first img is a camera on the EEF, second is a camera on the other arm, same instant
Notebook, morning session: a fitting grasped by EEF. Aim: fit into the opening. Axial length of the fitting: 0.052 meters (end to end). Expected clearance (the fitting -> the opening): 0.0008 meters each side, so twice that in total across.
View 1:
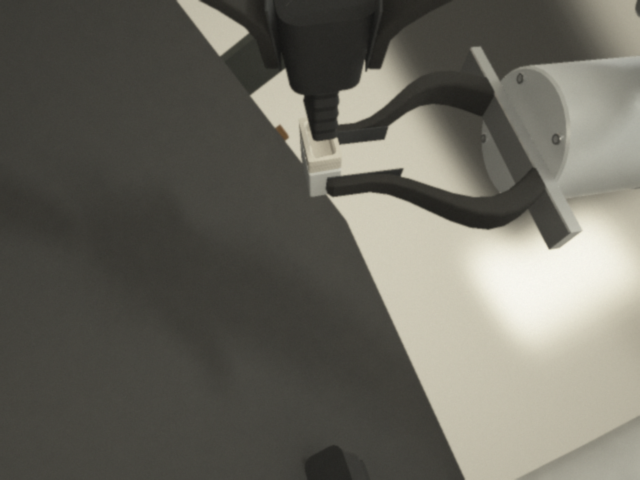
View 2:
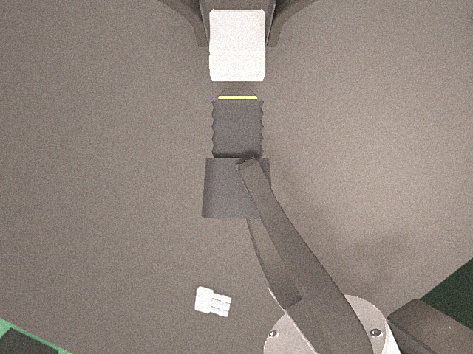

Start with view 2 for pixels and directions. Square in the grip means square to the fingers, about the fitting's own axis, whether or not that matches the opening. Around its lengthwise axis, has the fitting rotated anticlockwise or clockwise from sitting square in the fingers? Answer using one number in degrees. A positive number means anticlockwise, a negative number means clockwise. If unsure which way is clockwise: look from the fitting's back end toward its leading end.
12
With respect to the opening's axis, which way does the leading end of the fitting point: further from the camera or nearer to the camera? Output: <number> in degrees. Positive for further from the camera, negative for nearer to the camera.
0
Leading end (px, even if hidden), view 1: (319, 128)
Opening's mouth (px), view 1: (319, 137)
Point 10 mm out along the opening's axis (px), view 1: (319, 118)
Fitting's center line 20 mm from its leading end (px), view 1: (319, 85)
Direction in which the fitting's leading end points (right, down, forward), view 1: [0.00, 0.45, 0.89]
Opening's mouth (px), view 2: (237, 76)
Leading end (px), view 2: (237, 88)
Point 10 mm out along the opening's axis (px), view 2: (237, 101)
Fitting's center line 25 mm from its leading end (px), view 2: (237, 148)
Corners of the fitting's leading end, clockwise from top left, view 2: (225, 87), (249, 87), (248, 90), (226, 90)
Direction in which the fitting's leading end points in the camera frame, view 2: [0.00, -1.00, -0.07]
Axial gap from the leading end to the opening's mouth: 0.0049 m
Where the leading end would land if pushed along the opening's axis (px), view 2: (237, 76)
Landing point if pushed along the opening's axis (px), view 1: (319, 137)
